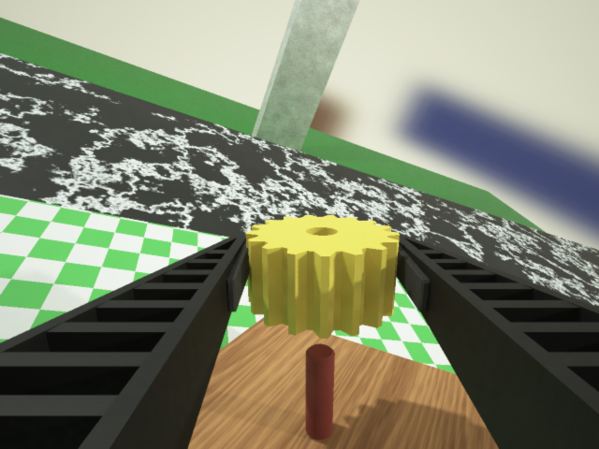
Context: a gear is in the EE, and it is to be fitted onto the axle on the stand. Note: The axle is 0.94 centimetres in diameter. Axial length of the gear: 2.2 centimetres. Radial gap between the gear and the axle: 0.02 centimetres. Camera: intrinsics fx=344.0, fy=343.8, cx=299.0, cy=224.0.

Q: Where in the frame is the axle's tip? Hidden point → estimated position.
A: (320, 350)
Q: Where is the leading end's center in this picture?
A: (320, 298)
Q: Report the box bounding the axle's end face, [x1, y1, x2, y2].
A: [308, 343, 332, 358]
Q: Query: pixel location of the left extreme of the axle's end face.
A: (308, 350)
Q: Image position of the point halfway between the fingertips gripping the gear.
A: (319, 245)
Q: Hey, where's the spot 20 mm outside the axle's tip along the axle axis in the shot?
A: (321, 294)
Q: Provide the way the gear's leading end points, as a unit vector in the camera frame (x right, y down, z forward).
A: [0.00, 0.97, 0.24]
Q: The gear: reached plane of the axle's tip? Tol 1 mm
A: no
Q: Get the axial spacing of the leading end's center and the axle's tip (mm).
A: 17.6 mm
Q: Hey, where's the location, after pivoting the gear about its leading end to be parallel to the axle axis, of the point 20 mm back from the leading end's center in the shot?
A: (321, 238)
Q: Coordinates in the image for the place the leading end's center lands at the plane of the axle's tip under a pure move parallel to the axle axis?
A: (319, 346)
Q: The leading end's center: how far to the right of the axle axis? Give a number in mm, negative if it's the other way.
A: -0.2
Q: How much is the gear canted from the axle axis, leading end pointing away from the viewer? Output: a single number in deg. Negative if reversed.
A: -0.8
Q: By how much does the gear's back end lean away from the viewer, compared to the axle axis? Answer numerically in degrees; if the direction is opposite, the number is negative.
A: 0.8
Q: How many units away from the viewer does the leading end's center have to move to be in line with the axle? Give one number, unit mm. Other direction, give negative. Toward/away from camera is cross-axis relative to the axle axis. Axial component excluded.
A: -2.3
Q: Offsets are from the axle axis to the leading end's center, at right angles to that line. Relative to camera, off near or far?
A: Far
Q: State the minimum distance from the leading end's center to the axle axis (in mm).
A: 2.3 mm
